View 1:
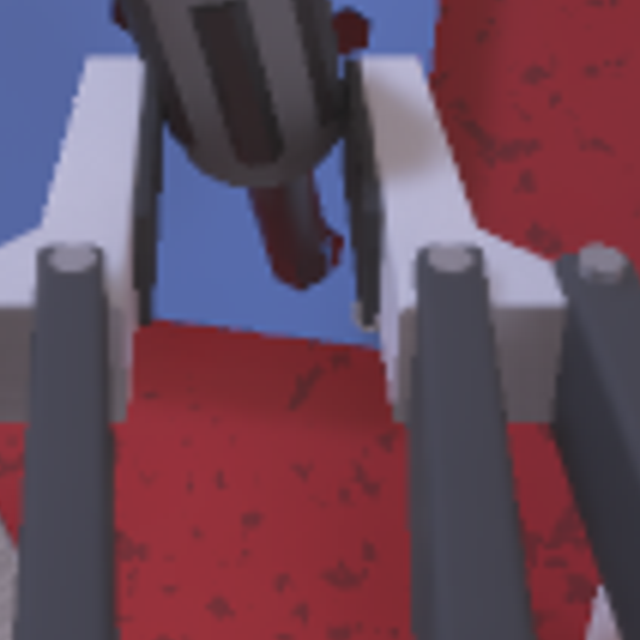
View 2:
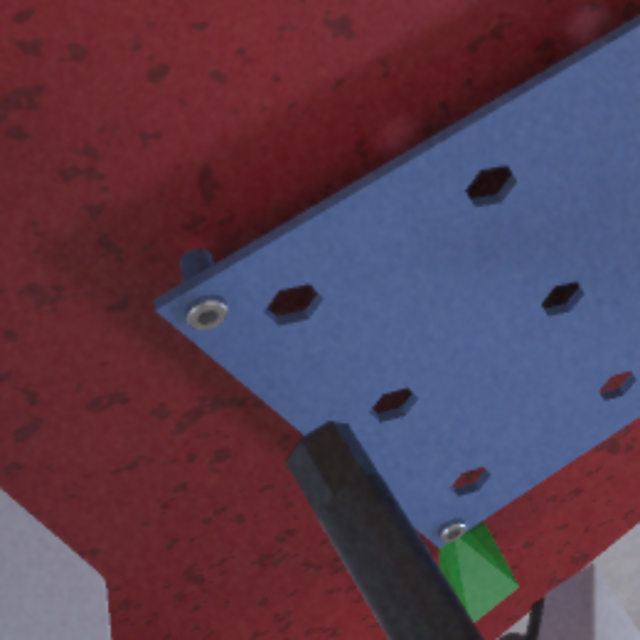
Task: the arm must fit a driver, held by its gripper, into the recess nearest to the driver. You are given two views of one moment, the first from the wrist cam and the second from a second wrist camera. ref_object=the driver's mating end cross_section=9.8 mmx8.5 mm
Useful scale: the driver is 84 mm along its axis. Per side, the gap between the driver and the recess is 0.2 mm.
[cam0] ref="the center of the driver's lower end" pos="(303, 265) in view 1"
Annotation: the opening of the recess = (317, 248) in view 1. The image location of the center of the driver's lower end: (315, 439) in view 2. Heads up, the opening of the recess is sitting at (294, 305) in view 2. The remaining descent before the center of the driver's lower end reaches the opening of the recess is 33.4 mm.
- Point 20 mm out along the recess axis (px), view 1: (314, 225)
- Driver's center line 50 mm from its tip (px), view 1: (250, 75)
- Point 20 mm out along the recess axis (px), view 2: (321, 394)
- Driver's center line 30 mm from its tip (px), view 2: (426, 623)
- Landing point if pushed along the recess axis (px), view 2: (268, 278)
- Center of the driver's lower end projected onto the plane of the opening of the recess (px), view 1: (309, 297)
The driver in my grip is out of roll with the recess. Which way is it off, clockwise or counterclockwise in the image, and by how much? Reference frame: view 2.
Counterclockwise, by 8°.
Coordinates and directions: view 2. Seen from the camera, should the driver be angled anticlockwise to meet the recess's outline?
No
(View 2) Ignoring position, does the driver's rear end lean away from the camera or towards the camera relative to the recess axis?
Away
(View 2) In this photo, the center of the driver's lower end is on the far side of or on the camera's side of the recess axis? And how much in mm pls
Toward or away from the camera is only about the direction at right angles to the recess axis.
Camera's side, 8.4 mm
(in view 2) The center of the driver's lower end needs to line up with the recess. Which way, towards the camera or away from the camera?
Away
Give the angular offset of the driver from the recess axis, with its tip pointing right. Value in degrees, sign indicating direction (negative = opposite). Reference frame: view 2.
-13
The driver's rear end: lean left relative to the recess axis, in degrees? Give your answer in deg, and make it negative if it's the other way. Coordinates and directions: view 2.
-13
